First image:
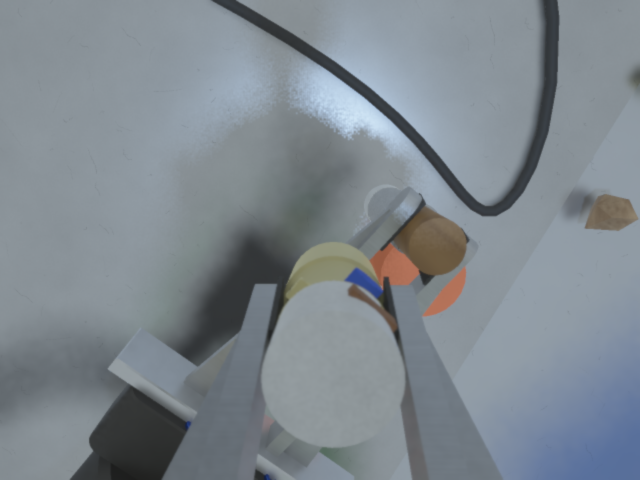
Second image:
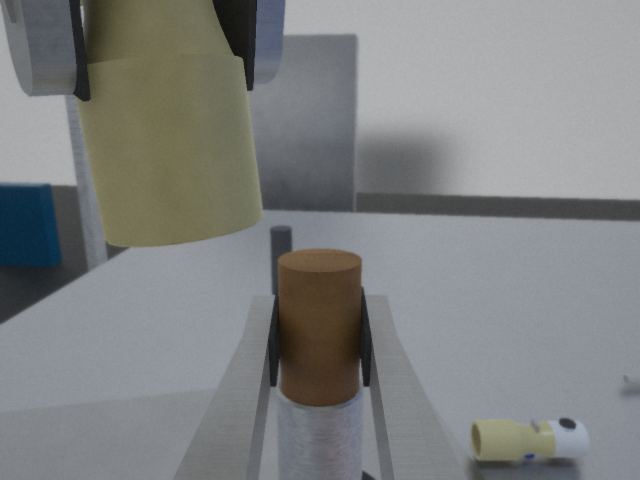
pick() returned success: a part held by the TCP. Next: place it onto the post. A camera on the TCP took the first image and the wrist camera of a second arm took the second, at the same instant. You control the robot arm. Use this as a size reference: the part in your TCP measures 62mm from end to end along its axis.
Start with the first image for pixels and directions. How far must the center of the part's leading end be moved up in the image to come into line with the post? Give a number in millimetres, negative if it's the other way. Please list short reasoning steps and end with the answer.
Leading end at (333, 284), post at (437, 247)
Gap along the axis ≈ 12.1 mm
Pushed straight on, it lands at (330, 272)
Its miss has a component of 23.8 px down in the image
Scale that way ≈ 3.43 px/mm
Offset = 23.8 / 3.43 = 6.9 mm
Answer: 6.9

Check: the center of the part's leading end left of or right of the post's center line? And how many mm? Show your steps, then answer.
Leading end at (333, 284), post at (437, 247)
Gap along the axis ≈ 12.1 mm
Pushed straight on, it lands at (330, 272)
Its miss has a component of 106.9 px left
Scale that way ≈ 3.51 px/mm
Offset = 106.9 / 3.51 = 30.5 mm
Answer: 30.5 mm left

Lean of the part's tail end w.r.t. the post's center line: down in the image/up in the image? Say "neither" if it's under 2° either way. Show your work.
Leading end at (333, 284)
50 mm back along its center line: (333, 351)
If it were straight, that would be at (355, 371)
The difference has a component of 20.1 px up in the image
At about 5.7 px/mm, that's 20.1 / 5.7 = 3.5 mm
Its tail end leans asin(3.5 / 50) = 4° that way, so its leading end points down in the image
Answer: Up

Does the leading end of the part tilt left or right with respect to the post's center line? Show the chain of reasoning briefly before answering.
Leading end at (333, 284)
50 mm back along its center line: (333, 351)
If it were straight, that would be at (355, 371)
The difference has a component of 22.7 px left
At about 6.1 px/mm, that's 22.7 / 6.1 = 3.7 mm
Its tail end leans asin(3.7 / 50) = 4° that way, so its leading end points right
Answer: Right
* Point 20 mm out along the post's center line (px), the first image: (460, 264)
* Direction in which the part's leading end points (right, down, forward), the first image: [0.03, -0.13, 0.99]
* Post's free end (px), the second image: (319, 259)
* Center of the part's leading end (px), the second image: (187, 227)
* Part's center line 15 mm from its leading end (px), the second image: (169, 121)
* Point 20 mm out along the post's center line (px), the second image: (319, 157)
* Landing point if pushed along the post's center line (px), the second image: (192, 305)

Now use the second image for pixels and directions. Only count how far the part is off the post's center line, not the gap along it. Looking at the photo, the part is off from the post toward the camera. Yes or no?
Yes
